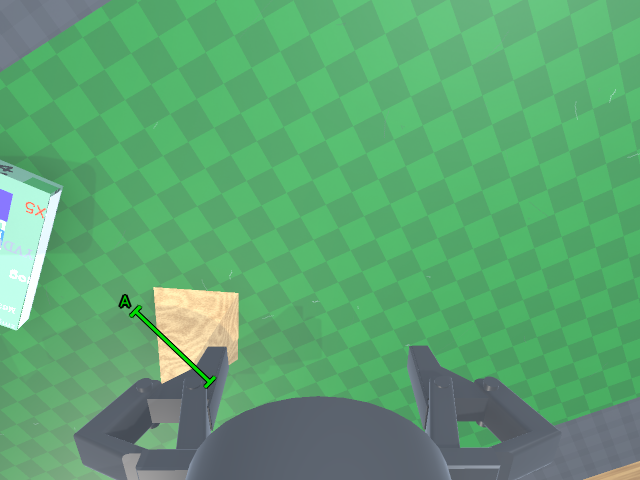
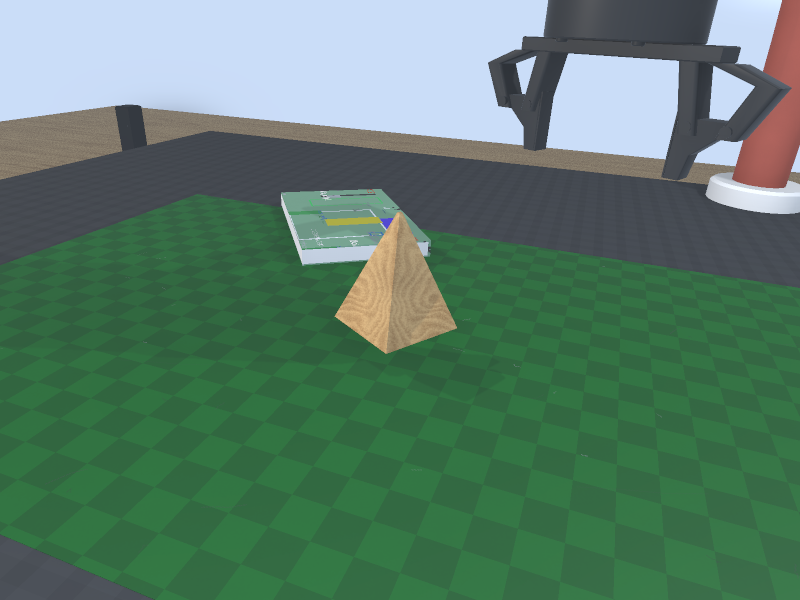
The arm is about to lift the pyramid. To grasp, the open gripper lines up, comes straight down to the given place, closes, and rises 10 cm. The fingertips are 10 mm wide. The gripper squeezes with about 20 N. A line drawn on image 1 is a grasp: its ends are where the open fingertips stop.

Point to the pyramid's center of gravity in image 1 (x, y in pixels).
(190, 342)
